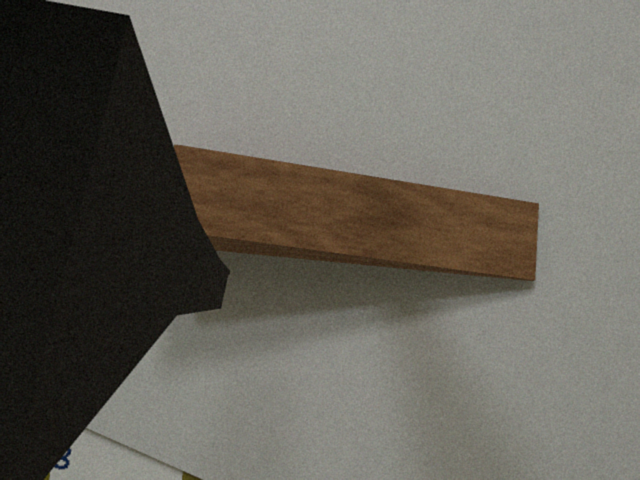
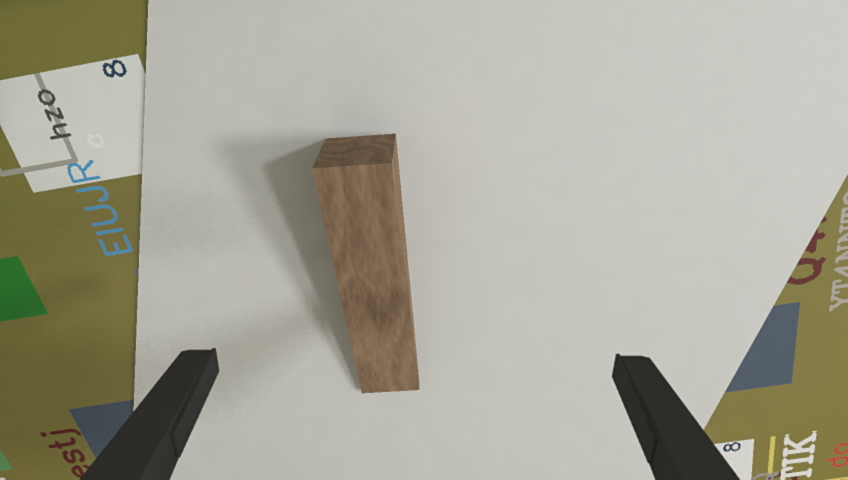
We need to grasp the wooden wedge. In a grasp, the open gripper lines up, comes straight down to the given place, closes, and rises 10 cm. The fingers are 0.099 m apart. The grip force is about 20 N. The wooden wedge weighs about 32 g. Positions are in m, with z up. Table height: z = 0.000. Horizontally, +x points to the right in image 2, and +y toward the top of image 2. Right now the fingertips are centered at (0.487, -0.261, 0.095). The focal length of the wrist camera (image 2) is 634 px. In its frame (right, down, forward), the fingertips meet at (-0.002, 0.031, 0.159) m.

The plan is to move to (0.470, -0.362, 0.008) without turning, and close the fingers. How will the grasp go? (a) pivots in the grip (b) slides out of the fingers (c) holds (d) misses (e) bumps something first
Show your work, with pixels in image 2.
Open fingertips: (269, 423) and (492, 426)
Their height above the table: 0.008 m
Way in: clear.
Between the pads: nothing. They close 0.030 m to the side of it.
Answer: d

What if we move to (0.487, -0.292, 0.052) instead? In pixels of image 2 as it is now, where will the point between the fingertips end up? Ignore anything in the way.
(418, 356)

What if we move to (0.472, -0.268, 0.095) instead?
(357, 382)

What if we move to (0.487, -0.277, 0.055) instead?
(417, 325)
